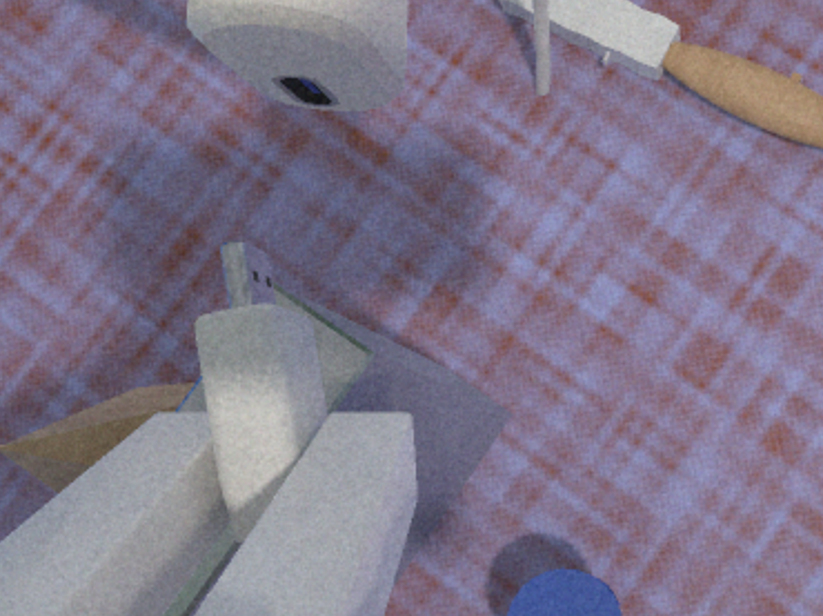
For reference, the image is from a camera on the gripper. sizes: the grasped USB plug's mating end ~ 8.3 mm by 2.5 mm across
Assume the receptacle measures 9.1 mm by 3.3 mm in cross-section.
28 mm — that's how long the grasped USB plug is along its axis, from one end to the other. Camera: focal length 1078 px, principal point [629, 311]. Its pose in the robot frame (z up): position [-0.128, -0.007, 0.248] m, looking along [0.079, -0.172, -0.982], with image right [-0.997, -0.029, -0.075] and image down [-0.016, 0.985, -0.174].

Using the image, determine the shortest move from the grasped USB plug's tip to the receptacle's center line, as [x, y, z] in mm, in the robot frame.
[-4.7, -0.2, -2.0]
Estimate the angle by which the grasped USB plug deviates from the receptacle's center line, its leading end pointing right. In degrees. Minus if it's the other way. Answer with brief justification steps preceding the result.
Leading end at [244, 248]
20 mm back along its center line: [277, 449]
If it were straight, that would be at [232, 453]
The difference has a component of 44.9 px right
At about 10.97 px/mm, that's 44.9 / 10.97 = 4.1 mm
Its rear end leans asin(4.1 / 20) = 12° that way, so its leading end points left
=> -12
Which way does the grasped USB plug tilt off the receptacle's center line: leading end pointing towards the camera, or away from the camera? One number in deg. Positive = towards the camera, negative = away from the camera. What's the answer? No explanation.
-5
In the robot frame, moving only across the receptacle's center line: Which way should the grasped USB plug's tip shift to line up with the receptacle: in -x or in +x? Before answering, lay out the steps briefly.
Move right ≈ 5.1 mm, along [-0.92, -0.03, -0.39]
Move away from the camera ≈ 0.0 mm, along [0.39, -0.07, -0.92]
x: 5.1 × -0.92 + 0.0 × 0.39 = -4.7 mm
=> -x
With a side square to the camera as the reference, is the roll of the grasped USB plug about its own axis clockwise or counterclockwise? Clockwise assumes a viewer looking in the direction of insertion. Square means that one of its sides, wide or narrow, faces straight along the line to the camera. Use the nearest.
Counterclockwise
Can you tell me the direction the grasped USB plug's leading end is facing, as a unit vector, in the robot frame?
[0.22, -0.97, 0.07]
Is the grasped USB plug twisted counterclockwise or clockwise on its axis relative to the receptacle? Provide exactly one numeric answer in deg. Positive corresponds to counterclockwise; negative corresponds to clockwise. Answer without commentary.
-2
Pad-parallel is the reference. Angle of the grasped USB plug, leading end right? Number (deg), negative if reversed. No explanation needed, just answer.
-12
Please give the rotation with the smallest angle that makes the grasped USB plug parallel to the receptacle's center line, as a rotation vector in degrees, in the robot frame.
[0, -1, -13]
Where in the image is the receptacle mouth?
[306, 91]
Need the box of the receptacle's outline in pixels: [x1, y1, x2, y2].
[280, 77, 332, 104]
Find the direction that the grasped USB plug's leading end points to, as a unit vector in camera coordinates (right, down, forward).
[-0.20, -0.97, 0.12]
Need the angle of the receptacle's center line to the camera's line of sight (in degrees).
74°
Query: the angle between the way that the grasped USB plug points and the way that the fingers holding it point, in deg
66°
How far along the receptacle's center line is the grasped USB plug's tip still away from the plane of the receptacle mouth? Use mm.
16.5 mm
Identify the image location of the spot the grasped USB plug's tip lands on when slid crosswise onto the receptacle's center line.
[298, 252]
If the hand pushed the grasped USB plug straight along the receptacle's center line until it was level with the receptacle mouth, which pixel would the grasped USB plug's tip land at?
[253, 85]
